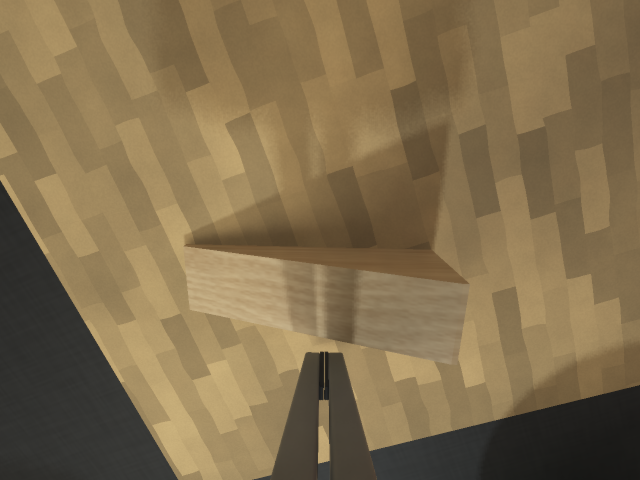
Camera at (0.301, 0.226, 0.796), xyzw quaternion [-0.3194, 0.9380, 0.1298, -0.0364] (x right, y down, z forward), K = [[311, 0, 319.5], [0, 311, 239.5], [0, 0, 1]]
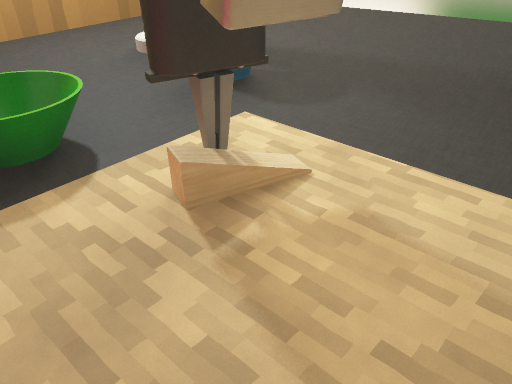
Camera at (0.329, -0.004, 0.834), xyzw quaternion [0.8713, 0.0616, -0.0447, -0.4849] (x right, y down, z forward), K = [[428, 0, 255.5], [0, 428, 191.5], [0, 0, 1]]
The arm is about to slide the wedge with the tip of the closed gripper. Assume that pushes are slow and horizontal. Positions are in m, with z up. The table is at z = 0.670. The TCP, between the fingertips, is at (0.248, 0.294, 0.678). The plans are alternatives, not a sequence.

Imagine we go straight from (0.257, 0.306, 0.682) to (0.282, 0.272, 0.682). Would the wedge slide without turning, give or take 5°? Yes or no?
No

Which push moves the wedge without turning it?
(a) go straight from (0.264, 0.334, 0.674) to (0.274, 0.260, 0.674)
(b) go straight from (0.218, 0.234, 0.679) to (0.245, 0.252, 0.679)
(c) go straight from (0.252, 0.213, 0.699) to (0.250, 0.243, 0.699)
(b)
